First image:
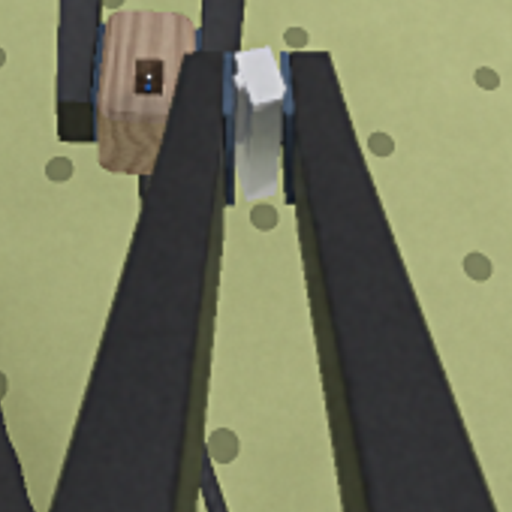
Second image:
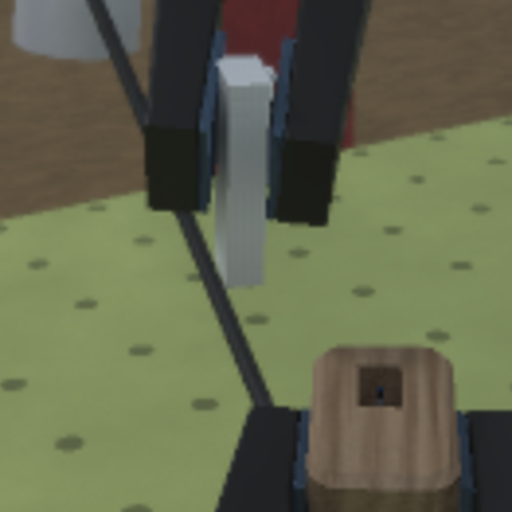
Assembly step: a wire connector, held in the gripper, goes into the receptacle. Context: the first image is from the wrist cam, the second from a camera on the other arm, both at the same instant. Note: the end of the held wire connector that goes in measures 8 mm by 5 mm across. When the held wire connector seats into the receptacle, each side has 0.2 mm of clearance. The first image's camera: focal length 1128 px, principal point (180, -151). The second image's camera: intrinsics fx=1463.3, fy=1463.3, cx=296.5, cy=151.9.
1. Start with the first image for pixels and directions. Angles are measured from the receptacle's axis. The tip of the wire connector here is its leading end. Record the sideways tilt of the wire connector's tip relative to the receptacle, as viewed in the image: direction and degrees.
Right, 3°
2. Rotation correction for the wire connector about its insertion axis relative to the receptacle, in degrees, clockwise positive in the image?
+16
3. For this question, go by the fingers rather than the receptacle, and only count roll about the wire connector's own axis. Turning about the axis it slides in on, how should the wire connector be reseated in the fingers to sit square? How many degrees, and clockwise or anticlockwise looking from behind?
16 degrees clockwise
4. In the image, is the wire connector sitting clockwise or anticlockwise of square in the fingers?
anticlockwise
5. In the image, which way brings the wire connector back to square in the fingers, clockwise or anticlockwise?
clockwise
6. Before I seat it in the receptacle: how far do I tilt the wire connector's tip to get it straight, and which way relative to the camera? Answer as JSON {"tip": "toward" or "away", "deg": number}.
{"tip": "toward", "deg": 3}
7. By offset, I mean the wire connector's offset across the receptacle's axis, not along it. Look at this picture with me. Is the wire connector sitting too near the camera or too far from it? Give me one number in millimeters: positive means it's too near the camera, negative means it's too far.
+20.3 mm
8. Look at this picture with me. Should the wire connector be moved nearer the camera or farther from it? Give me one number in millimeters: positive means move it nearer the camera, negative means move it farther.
-20.3 mm
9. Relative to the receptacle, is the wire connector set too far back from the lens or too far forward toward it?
Too far forward toward the lens, 20.3 mm.
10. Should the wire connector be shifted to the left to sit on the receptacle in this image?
Yes
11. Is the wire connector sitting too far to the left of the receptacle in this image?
No
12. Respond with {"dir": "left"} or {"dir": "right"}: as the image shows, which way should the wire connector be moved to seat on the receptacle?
{"dir": "left"}
